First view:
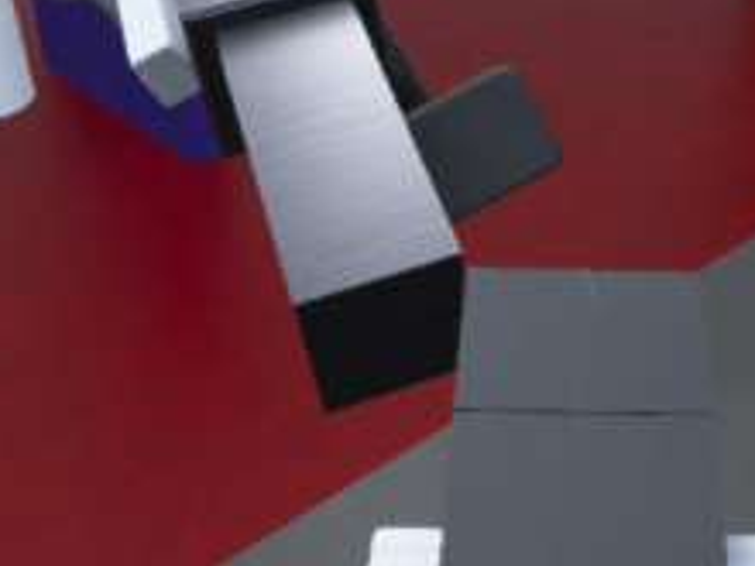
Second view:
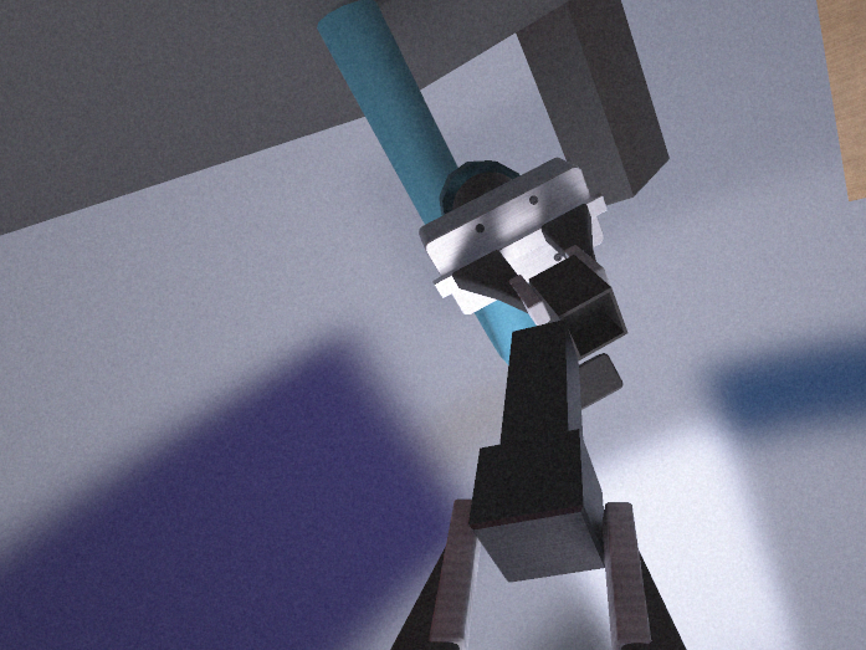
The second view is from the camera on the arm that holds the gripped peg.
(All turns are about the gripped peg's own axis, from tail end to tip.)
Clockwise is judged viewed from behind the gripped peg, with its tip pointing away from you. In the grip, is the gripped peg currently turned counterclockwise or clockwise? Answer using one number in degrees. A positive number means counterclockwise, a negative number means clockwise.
18
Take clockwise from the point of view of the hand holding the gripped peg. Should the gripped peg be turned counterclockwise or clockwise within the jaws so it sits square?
clockwise
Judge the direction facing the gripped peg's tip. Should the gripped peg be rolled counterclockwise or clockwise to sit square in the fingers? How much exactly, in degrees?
counterclockwise, 18°
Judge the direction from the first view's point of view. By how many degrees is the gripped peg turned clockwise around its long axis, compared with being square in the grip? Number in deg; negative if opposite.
18
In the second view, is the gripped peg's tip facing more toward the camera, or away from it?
away
